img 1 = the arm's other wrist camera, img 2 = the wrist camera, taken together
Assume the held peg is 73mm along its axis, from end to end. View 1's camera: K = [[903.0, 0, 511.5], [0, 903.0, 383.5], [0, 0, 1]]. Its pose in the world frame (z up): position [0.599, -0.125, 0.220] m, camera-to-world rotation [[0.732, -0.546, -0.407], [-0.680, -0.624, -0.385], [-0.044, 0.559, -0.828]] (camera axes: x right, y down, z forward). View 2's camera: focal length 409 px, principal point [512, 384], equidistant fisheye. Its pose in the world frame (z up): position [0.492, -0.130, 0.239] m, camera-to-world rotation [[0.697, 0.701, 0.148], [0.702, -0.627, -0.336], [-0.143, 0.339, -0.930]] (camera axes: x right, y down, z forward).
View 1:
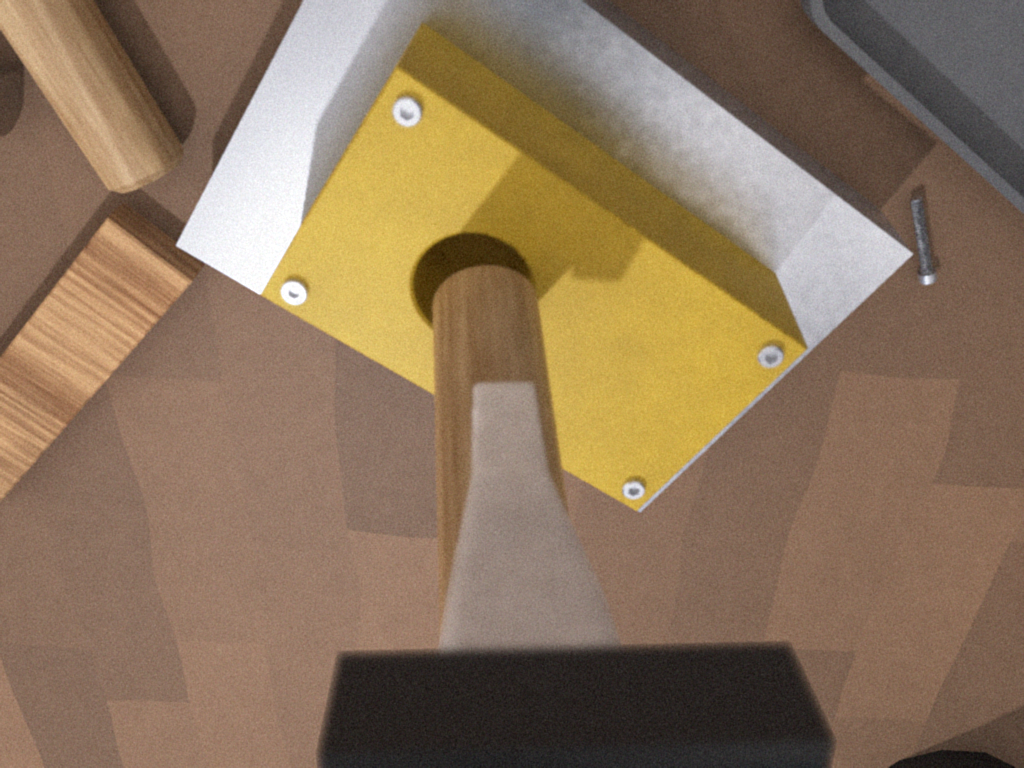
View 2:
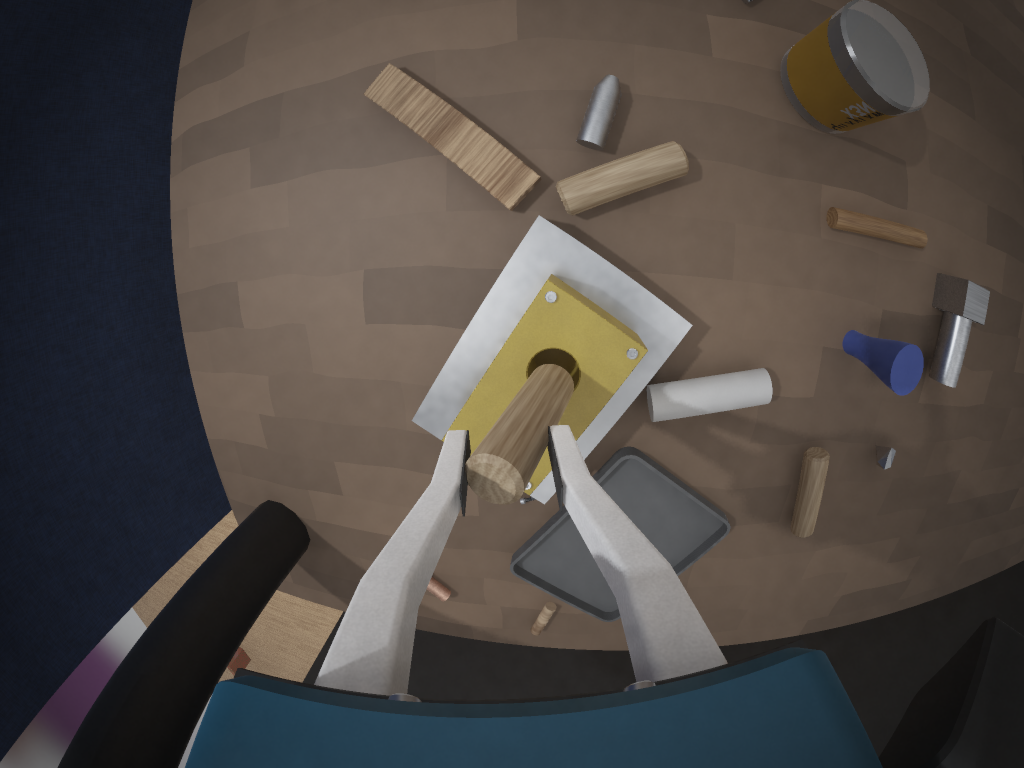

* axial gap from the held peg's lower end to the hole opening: 4.1 mm
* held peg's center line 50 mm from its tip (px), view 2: [515, 443]
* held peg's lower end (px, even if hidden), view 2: [553, 382]
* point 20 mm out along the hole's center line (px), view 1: [463, 341]
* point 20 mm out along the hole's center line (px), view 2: [551, 389]

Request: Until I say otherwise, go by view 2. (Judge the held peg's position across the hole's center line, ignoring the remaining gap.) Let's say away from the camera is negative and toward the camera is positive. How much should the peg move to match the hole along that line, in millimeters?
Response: +2.7 mm

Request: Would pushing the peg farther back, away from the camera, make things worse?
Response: Yes

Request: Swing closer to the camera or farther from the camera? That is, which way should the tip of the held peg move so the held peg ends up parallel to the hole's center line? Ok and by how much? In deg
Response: farther, 8.6°

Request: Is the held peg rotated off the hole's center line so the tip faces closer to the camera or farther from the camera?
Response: closer
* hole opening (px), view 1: [472, 289]
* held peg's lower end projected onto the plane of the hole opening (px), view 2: [553, 379]
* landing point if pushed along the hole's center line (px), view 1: [486, 290]

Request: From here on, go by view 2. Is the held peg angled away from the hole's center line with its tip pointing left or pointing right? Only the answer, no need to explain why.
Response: right

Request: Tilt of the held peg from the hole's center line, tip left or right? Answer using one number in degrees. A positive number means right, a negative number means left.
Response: +11.3
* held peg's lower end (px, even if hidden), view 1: [485, 300]
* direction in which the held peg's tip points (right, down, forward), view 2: [0.35, -0.44, 0.83]
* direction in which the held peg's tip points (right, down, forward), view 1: [-0.07, -0.72, 0.69]
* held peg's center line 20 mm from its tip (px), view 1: [491, 372]
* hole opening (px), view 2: [553, 374]
